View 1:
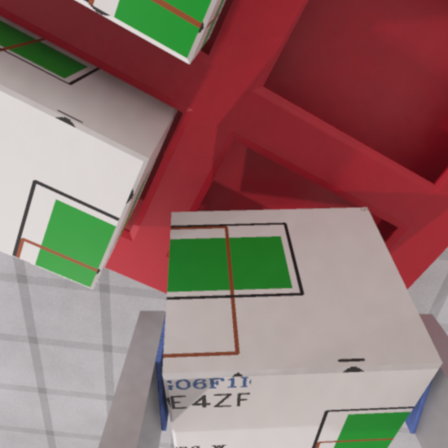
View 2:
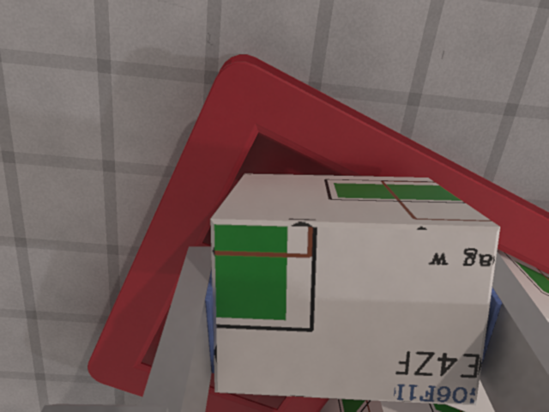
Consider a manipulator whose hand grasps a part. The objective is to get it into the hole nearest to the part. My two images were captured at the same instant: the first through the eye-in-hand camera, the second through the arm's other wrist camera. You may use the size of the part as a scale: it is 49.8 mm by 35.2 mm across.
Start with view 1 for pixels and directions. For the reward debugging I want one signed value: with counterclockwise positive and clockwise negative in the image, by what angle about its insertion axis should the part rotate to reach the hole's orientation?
-26.8°

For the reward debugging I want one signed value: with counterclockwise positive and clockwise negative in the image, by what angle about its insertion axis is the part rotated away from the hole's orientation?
26.8°

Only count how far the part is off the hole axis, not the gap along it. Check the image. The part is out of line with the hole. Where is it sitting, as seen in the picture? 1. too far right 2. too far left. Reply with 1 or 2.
2

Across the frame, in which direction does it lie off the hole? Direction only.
left

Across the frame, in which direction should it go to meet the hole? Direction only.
right

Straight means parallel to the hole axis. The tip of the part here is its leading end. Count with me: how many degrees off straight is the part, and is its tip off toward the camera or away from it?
11.9 degrees, toward the camera.

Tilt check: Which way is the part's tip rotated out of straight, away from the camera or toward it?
The tip is rotated 11.9° toward the camera.

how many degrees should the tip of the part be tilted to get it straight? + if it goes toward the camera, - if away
-11.9°

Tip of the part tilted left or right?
Left

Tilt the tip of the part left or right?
Right

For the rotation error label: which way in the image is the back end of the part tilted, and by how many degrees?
Right, 3.5°
